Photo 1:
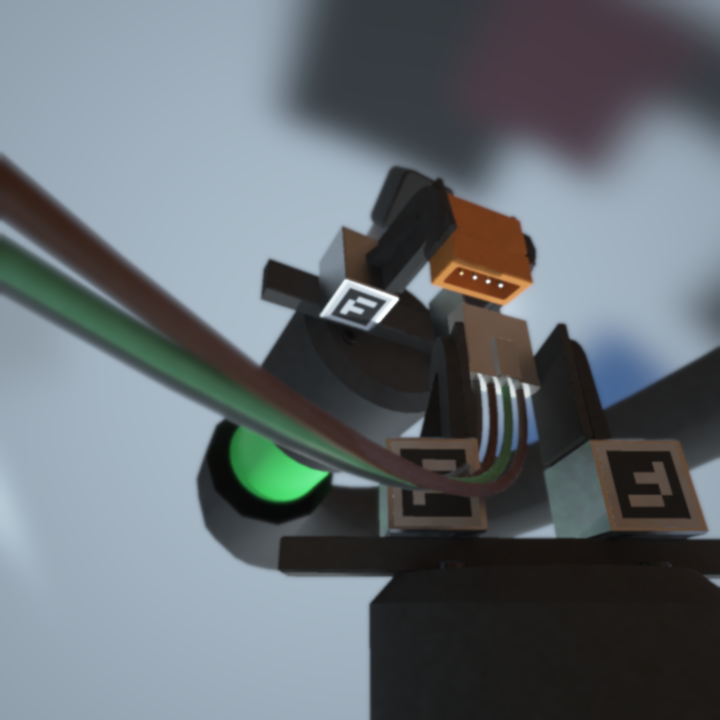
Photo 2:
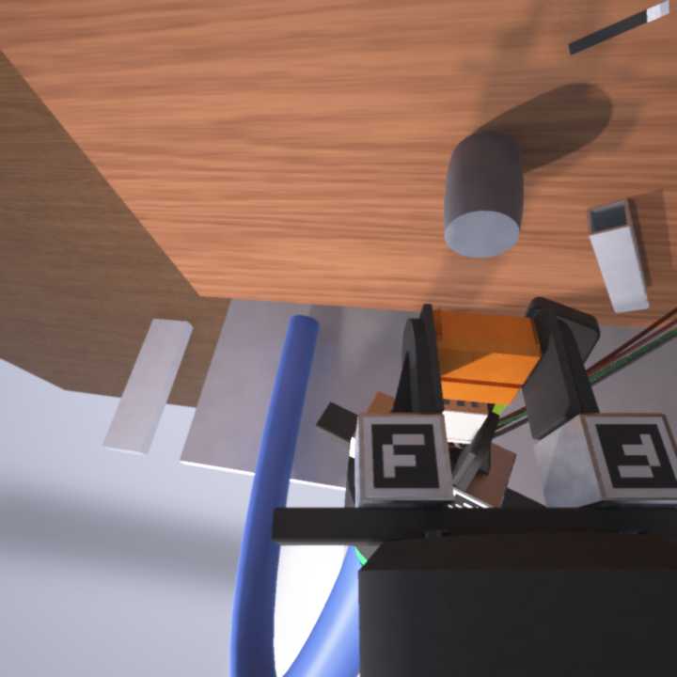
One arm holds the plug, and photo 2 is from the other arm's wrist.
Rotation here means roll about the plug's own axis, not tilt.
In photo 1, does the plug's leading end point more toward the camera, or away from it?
Away

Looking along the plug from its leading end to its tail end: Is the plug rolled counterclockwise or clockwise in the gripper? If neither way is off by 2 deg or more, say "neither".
Counterclockwise
